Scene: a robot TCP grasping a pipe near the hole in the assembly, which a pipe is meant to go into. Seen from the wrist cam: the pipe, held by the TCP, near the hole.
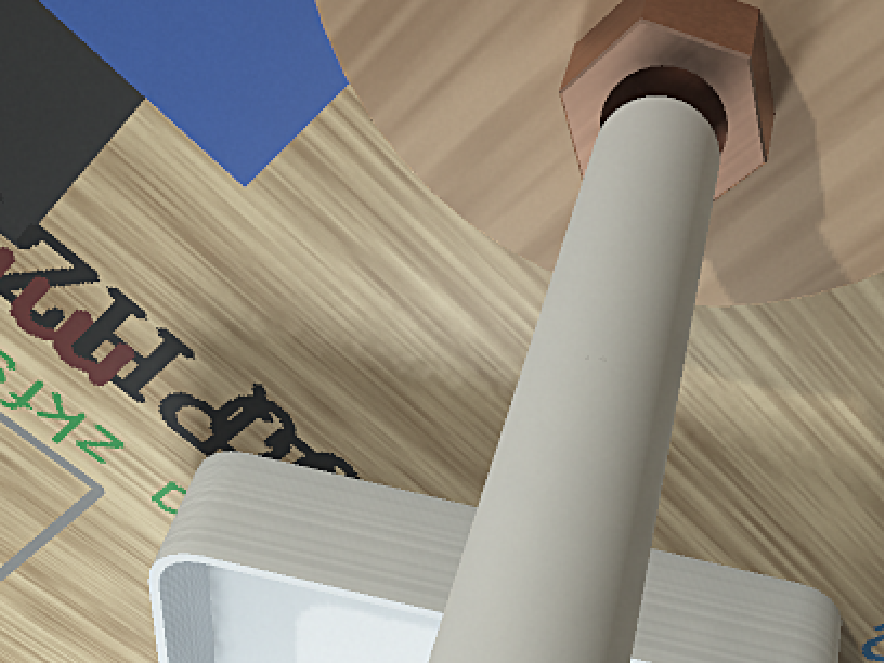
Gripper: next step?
Tilt the pipe's rear end 7° away from the viewer, pivoting on its tip. Then push it straight in.

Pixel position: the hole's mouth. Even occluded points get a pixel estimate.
(663, 128)

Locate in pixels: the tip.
(656, 160)

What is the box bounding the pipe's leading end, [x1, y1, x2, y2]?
[593, 96, 720, 221]

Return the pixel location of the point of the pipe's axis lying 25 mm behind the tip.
(634, 246)

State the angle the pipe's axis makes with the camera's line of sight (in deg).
25

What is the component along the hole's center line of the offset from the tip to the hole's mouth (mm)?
8.3

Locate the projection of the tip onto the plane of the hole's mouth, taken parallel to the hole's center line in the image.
(663, 128)
